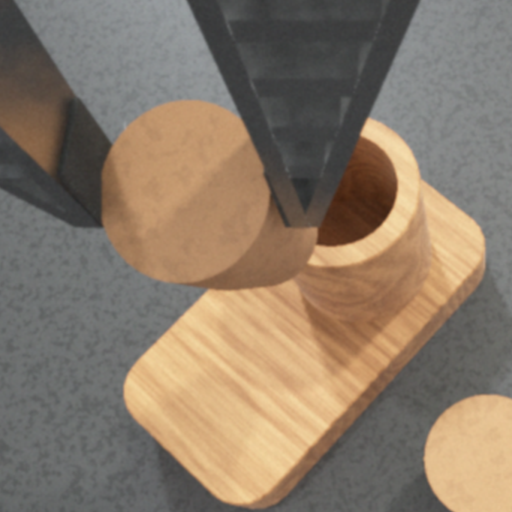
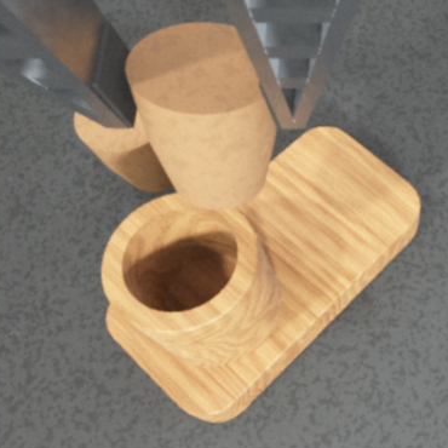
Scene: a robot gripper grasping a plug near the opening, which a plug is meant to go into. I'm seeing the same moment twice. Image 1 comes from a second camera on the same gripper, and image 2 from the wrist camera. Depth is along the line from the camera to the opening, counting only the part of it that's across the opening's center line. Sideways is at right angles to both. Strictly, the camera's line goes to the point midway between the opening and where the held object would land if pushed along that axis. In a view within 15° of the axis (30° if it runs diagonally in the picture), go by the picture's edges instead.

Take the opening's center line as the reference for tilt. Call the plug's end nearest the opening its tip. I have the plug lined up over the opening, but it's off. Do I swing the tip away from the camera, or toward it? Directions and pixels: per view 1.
Toward the camera.
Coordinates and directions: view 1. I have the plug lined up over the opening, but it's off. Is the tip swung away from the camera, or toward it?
Away from the camera.
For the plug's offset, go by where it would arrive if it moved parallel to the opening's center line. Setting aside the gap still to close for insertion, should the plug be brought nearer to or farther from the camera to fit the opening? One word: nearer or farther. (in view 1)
farther
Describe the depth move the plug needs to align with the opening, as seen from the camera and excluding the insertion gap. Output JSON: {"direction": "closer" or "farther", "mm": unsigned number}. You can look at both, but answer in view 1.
{"direction": "farther", "mm": 9.0}
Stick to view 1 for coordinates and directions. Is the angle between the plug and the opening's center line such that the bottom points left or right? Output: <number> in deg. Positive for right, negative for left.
+12
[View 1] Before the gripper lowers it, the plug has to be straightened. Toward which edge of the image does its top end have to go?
Right
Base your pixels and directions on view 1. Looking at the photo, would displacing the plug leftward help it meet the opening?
No
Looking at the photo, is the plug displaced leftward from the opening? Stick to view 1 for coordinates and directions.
Yes
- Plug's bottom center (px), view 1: (265,233)
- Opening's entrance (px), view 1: (335,188)
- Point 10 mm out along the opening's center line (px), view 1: (324,162)
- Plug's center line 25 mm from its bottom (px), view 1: (199,199)
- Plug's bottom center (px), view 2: (220,175)
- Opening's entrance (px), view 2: (180,258)
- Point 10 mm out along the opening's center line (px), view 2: (165,240)
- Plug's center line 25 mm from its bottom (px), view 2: (207,86)
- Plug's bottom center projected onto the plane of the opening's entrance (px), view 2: (232,200)
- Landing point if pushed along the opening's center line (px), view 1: (282,258)
